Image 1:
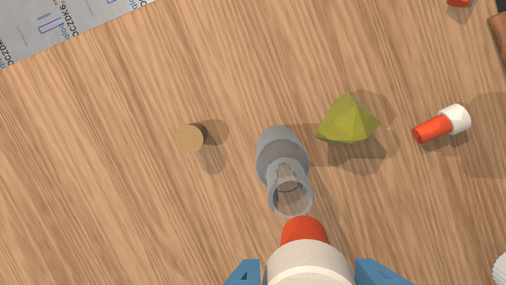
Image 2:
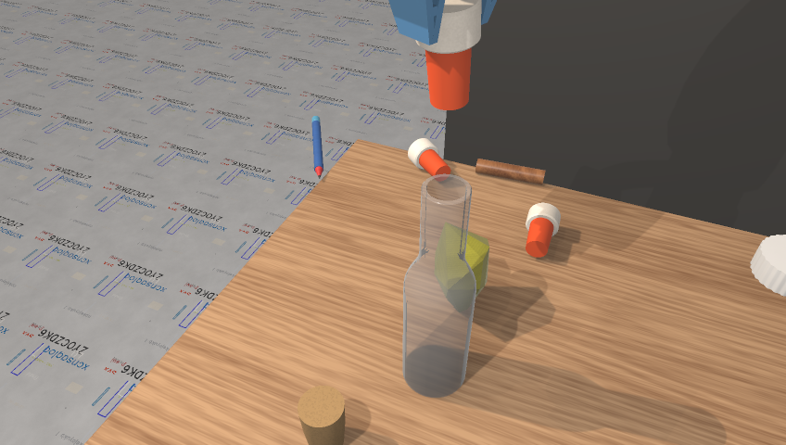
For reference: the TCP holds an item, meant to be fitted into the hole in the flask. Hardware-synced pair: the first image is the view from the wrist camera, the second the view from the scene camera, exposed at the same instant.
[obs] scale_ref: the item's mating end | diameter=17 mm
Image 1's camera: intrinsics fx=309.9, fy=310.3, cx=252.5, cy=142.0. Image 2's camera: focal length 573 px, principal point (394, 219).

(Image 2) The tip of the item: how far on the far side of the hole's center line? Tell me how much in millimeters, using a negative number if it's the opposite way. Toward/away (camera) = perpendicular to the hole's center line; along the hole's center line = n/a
+1.8
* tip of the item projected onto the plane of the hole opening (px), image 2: (443, 185)
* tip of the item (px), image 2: (449, 99)
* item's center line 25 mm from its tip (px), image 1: (307, 277)
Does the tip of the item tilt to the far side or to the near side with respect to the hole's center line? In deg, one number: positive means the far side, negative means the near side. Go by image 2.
+3.2
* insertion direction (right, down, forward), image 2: [0.00, 0.76, 0.65]
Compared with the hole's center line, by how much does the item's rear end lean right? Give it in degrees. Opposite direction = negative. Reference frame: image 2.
-4.3
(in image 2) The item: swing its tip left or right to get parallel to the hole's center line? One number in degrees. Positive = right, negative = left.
-4.3
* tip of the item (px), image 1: (303, 236)
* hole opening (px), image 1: (291, 198)
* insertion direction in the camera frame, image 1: [0.03, -0.18, 0.98]
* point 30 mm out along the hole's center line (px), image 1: (298, 225)
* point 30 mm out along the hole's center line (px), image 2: (450, 129)
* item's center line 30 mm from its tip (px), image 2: (447, 27)
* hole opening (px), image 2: (446, 188)
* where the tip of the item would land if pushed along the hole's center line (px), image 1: (292, 194)
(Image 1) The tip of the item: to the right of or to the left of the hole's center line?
right
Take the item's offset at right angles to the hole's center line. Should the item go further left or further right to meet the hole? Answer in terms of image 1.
left
